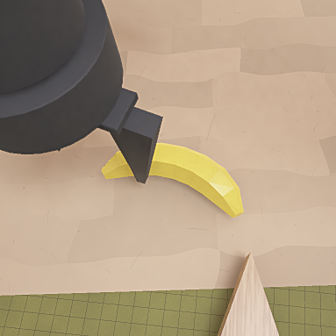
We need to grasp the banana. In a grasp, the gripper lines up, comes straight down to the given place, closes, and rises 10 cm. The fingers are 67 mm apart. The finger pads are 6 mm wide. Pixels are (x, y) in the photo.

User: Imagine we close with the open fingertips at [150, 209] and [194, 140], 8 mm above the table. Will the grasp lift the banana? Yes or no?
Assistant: Yes
